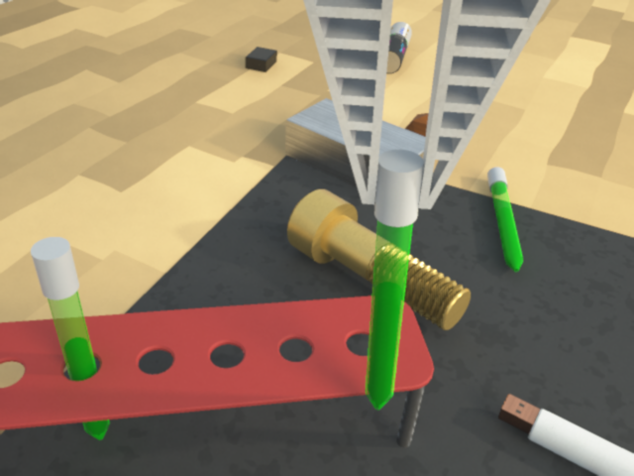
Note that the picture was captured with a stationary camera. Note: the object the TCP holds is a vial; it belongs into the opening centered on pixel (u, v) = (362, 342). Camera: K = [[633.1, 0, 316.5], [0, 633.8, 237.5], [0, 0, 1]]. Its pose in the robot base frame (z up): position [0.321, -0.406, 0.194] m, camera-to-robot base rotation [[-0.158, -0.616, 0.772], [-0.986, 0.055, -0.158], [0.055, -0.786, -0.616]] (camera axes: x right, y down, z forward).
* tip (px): (377, 407)
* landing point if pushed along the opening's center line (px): (377, 410)
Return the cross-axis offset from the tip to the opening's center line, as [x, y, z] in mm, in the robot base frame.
[27.2, -1.5, 0.0]
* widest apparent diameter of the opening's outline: 33 px
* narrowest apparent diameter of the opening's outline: 24 px
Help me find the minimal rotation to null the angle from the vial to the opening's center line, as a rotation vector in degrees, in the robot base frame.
[3, -1, 0]
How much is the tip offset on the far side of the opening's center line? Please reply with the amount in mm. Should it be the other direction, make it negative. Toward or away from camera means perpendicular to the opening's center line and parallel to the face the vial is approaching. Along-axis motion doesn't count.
-26.0
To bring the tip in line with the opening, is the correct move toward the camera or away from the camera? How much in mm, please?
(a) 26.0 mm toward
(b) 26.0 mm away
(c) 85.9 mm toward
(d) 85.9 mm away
b
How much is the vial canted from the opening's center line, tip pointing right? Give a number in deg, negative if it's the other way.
3
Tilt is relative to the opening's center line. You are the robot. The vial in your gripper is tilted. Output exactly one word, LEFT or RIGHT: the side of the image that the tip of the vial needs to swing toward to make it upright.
LEFT
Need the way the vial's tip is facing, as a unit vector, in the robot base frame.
[-0.02, -0.05, -1.00]
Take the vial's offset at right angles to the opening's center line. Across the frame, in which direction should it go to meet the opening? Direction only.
left
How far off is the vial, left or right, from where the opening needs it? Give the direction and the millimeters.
7.9 mm right
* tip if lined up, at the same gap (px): (362, 339)
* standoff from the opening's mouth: 1.6 mm
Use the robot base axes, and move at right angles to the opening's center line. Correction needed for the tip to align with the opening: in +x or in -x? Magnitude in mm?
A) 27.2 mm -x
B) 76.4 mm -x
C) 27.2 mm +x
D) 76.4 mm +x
C
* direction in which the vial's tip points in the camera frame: [0.00, 0.79, 0.61]
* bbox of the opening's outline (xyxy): [346, 330, 378, 355]
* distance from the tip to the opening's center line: 27.2 mm
